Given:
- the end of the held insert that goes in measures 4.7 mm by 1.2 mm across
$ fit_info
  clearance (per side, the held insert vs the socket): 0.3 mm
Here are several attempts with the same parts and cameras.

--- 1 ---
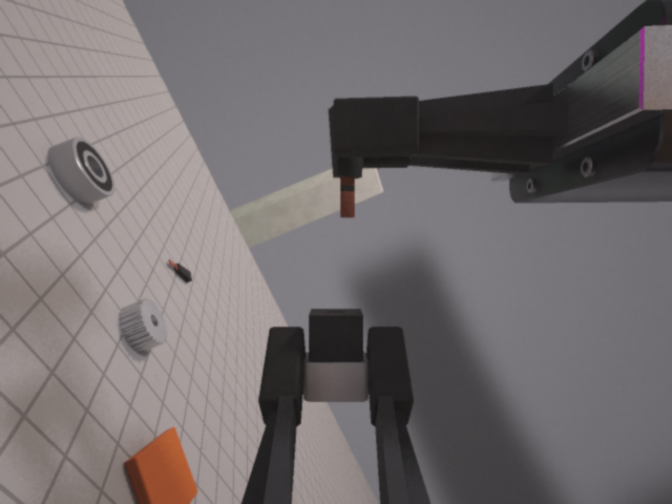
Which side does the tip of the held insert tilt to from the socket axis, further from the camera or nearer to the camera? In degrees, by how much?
0 deg
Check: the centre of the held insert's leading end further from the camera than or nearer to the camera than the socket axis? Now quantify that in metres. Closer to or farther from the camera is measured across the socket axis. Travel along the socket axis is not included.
further, 0.0039 m
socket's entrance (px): [336, 311]

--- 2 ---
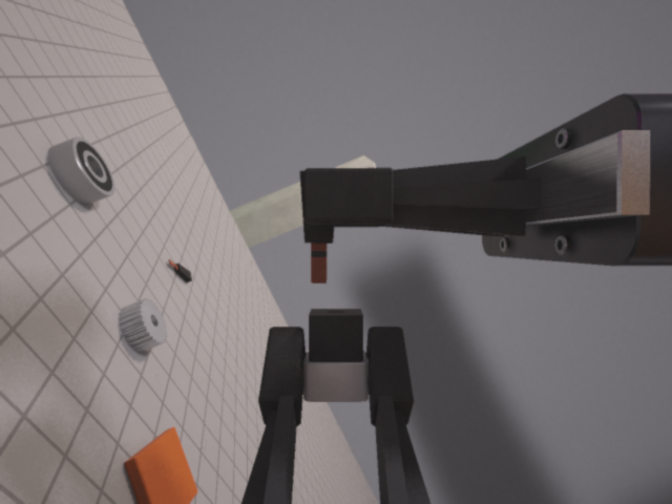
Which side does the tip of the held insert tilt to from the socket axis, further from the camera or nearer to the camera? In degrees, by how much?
further, 6 deg
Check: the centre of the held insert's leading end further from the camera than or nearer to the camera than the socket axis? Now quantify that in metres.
further, 0.0012 m
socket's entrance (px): [336, 311]

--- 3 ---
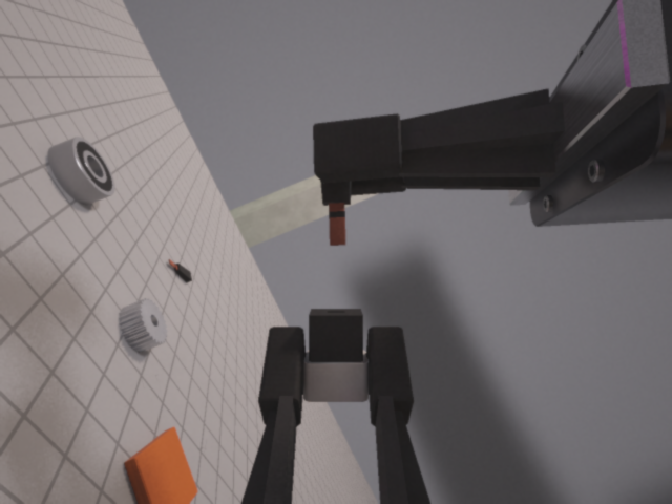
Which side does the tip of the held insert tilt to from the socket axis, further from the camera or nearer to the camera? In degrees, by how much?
nearer, 7 deg
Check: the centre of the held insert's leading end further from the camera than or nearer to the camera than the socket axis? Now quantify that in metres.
nearer, 0.0033 m
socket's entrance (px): [336, 311]

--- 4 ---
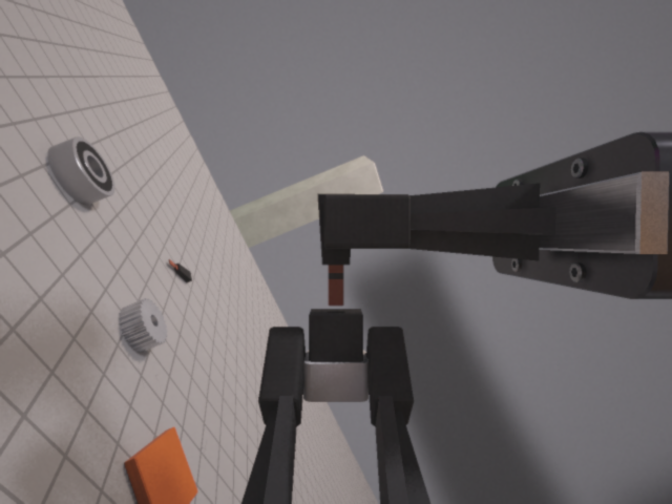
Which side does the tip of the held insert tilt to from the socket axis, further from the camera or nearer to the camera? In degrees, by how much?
0 deg
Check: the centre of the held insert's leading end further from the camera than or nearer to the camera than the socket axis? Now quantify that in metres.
0.0000 m
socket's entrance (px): [336, 311]
